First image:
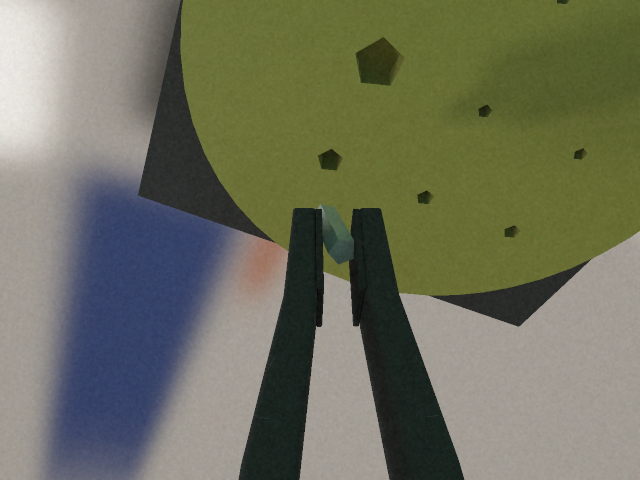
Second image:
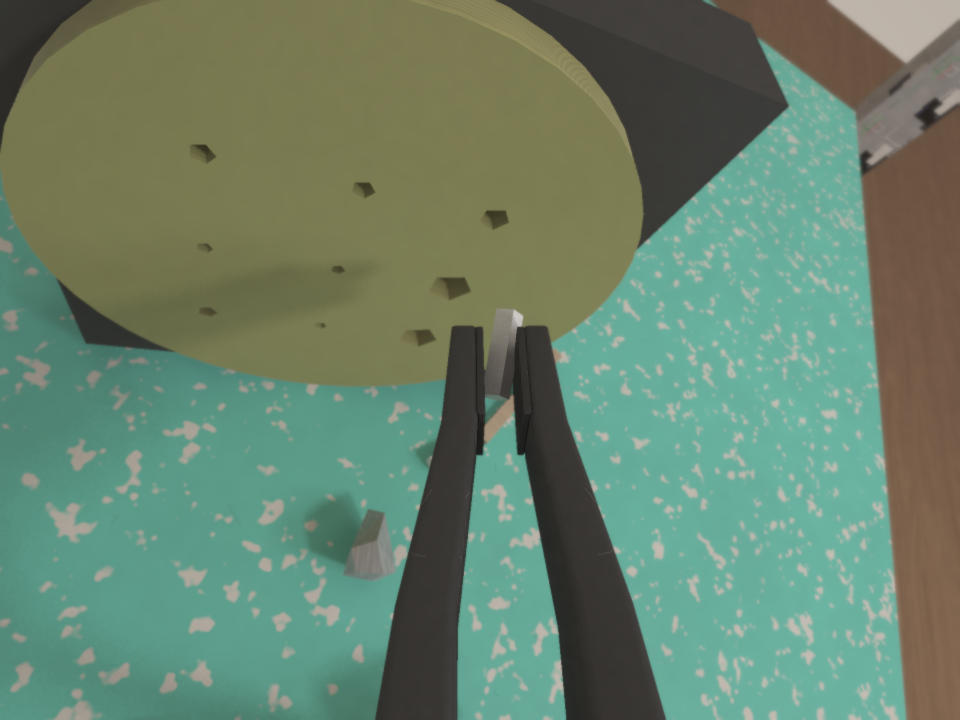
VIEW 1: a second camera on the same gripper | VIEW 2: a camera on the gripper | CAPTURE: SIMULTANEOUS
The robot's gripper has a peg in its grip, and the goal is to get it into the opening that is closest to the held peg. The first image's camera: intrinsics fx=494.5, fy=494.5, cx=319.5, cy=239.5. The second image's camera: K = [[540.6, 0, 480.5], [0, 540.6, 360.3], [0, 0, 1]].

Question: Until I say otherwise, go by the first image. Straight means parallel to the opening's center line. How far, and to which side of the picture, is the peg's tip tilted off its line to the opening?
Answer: 13.8° to the left

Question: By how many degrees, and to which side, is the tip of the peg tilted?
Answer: 13.8° to the left

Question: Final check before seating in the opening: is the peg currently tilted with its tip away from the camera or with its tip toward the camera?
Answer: It is tilted with its tip 12.7° away from the camera.

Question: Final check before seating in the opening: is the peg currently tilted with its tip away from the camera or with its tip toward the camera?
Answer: It is tilted with its tip 12.7° away from the camera.

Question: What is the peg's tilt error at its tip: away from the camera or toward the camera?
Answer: The tip is off by 12.7° away from the camera.

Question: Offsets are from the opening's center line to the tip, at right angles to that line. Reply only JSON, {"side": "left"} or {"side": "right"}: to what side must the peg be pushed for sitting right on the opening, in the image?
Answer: {"side": "right"}

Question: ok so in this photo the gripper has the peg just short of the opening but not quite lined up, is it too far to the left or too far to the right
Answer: too far to the left

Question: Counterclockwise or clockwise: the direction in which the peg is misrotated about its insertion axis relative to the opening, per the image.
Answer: counterclockwise
